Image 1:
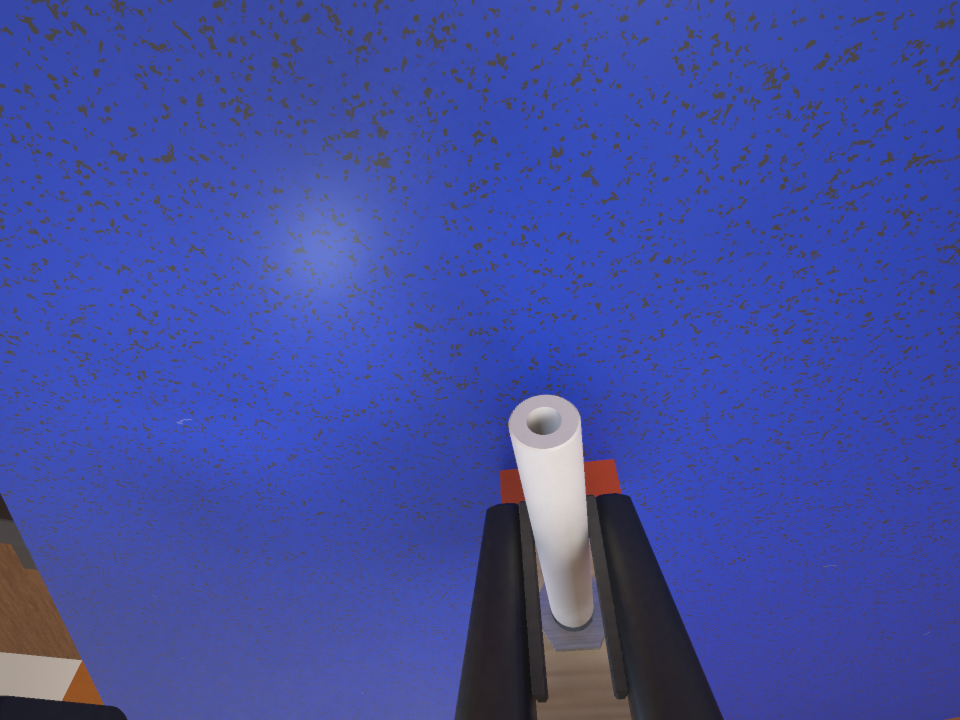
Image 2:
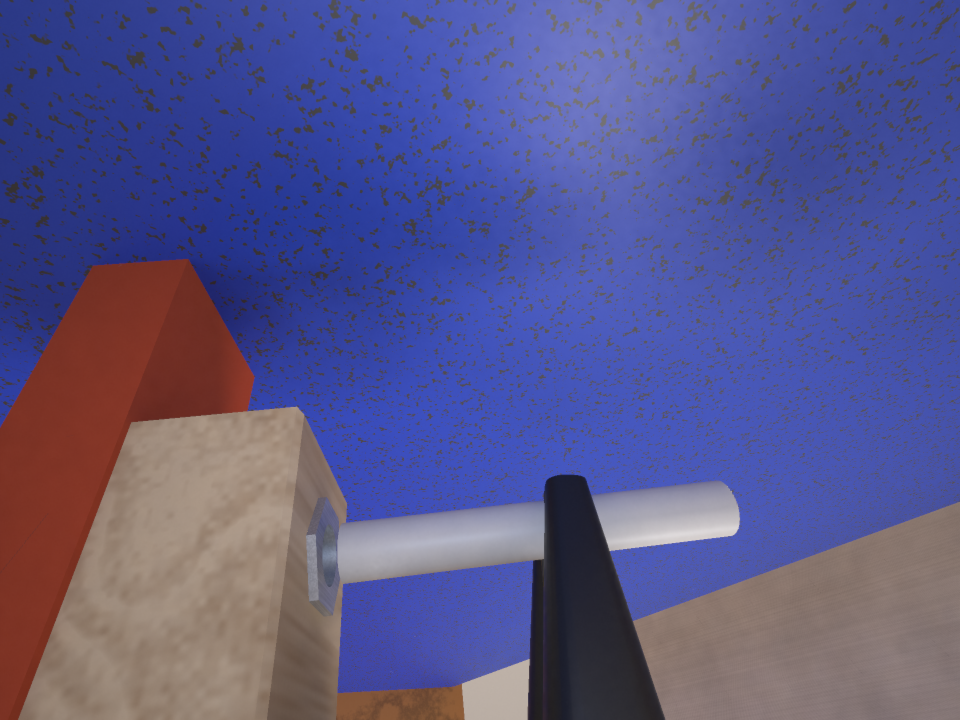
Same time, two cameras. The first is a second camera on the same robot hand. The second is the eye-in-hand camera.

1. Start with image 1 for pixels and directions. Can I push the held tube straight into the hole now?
Yes. It's lined up and straight, so slide it straight in.
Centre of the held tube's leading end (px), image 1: (571,604)
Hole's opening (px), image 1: (572,608)
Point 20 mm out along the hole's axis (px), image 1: (566,570)
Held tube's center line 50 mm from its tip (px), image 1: (552,479)
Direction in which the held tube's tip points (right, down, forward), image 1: [0.18, 0.70, 0.69]
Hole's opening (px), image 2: (329,555)
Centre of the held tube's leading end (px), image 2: (343,552)
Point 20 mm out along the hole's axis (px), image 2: (454,540)
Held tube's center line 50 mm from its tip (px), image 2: (645,516)
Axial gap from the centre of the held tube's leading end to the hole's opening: 2.2 mm
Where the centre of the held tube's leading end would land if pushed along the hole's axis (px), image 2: (329,554)
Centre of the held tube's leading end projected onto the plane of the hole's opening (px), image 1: (572,607)
